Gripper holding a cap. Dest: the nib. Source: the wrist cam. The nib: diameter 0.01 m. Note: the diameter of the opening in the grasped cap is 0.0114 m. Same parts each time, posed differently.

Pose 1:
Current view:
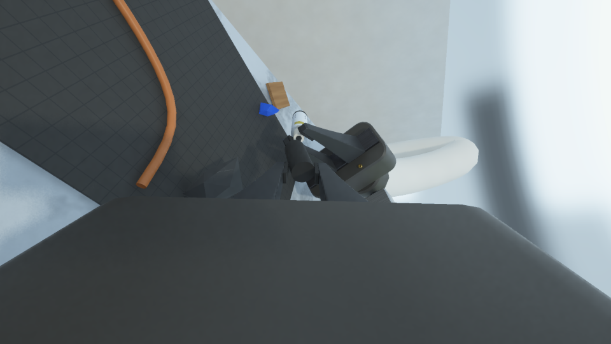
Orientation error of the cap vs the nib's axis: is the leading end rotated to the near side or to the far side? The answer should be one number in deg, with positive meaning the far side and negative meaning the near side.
1.1

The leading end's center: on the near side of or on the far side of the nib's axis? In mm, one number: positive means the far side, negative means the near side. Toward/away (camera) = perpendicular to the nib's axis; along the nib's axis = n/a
-4.1

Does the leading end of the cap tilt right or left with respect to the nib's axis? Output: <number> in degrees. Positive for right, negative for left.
-11.5

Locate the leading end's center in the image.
[294, 149]

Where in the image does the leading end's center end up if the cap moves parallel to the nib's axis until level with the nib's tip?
[295, 137]

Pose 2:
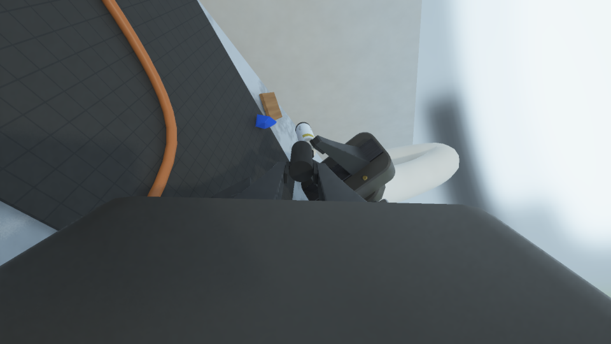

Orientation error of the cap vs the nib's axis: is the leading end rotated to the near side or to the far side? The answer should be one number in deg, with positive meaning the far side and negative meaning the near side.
2.2

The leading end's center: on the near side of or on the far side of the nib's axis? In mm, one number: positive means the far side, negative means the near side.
-8.0

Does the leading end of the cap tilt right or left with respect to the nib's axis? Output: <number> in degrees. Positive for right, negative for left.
6.4

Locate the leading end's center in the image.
[301, 150]

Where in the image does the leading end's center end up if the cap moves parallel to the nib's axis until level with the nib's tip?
[301, 149]

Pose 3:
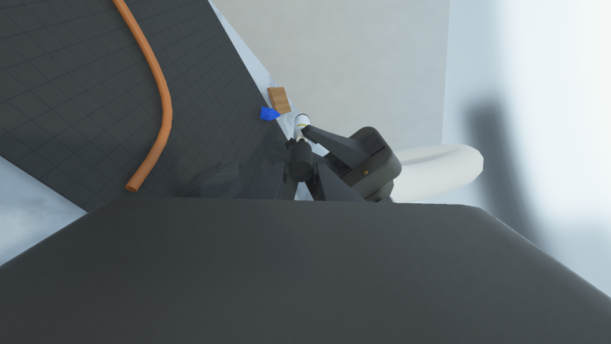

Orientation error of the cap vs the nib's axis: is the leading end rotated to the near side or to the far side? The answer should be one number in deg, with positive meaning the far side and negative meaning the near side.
0.0

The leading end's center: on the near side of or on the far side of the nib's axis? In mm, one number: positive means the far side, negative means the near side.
0.0

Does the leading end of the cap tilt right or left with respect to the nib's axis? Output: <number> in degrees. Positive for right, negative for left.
0.0

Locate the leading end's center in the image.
[301, 150]

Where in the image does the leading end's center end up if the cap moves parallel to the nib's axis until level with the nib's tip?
[301, 144]

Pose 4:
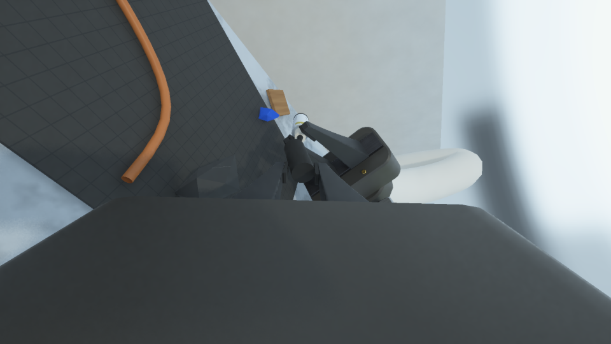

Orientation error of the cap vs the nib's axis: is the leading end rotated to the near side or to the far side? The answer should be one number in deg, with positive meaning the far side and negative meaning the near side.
-6.5

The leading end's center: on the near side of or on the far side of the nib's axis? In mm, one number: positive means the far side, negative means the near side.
1.2

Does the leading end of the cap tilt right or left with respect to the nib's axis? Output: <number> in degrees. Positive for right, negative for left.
-12.5

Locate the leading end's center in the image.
[294, 147]

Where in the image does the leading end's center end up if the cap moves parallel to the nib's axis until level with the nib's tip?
[294, 141]

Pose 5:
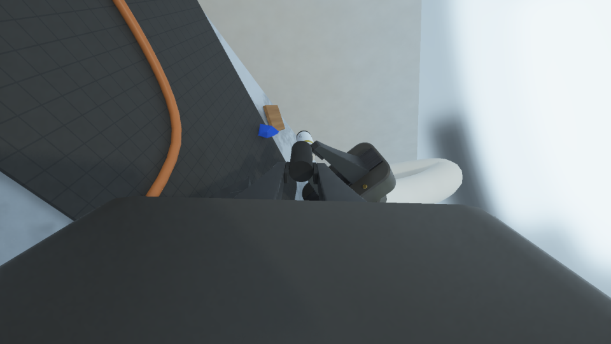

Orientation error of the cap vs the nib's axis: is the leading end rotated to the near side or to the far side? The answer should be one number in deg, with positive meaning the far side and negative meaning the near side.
-2.6

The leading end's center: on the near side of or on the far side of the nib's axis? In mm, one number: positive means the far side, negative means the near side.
-12.3

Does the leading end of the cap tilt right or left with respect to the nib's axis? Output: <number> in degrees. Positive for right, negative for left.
6.3

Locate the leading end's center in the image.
[301, 150]

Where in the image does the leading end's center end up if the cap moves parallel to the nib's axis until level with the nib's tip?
[301, 147]

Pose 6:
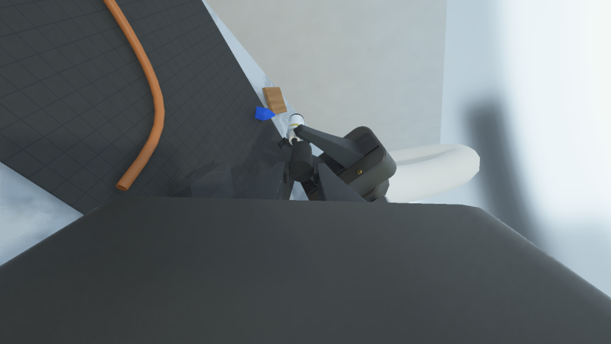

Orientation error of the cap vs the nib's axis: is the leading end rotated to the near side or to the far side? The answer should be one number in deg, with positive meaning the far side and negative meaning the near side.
0.0

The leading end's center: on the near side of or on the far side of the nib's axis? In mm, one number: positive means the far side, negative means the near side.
-0.6

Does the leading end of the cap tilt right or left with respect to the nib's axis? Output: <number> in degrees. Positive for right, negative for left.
0.0

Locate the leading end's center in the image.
[301, 150]

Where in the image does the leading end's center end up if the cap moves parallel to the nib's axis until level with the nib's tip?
[301, 143]

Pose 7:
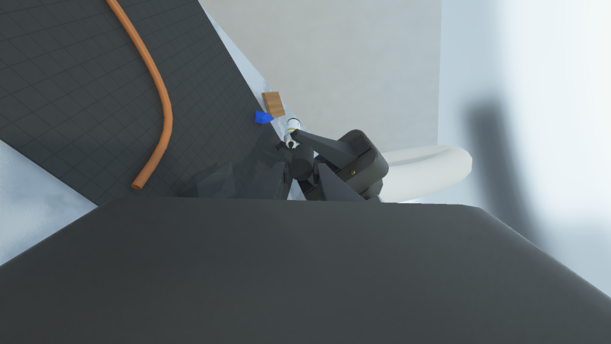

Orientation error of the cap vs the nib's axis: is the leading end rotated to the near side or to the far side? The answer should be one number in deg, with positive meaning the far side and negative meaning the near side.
5.8

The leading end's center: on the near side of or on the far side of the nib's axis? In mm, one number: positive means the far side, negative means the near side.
-7.5

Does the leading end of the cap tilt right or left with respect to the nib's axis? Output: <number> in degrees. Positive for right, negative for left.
3.9

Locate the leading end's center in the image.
[303, 152]

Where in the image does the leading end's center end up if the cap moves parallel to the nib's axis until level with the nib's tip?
[304, 140]

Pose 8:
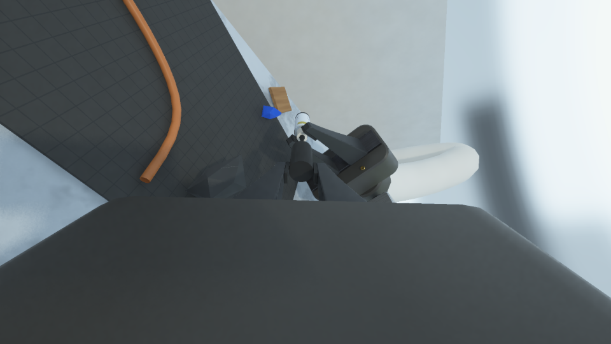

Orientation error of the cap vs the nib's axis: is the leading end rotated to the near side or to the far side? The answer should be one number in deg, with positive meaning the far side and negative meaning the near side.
0.0

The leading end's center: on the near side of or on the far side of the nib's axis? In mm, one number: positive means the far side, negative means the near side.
-1.7

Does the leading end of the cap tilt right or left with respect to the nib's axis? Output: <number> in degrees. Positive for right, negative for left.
0.0

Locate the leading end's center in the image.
[301, 150]

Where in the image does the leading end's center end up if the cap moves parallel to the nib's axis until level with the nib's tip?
[302, 138]
